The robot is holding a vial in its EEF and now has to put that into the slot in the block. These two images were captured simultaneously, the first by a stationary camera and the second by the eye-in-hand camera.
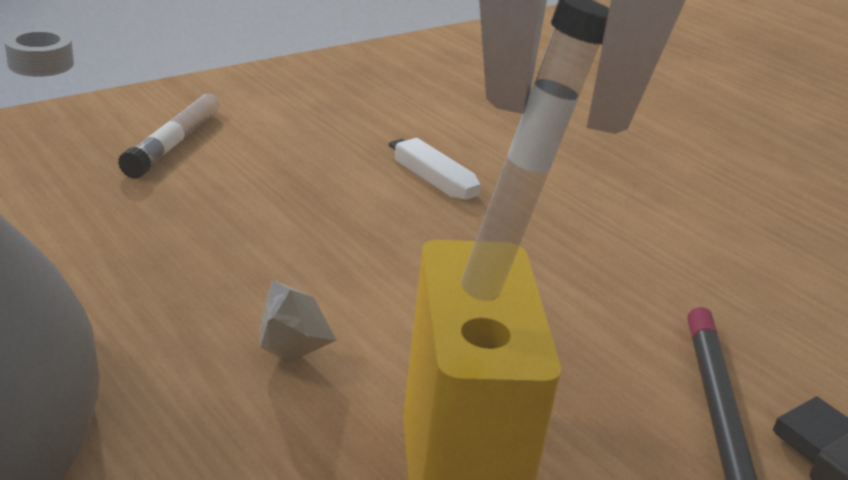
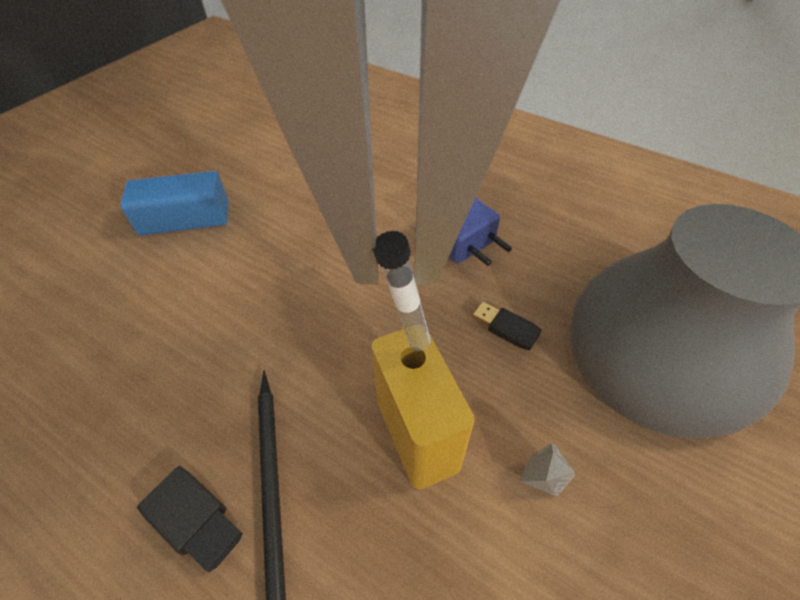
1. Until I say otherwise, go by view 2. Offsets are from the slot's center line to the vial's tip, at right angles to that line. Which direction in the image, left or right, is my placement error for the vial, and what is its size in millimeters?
Right, 2.7 mm
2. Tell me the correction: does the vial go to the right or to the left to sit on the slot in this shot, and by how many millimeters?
To the left, 2.7 millimeters
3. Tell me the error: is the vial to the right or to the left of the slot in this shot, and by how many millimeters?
To the right, 2.7 millimeters
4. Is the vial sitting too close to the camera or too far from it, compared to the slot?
Too far
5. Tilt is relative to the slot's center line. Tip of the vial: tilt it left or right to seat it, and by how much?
Left by 9°
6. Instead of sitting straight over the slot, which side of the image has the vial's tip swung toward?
Right
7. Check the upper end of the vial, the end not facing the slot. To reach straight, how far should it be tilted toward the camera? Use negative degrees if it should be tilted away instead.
-6°
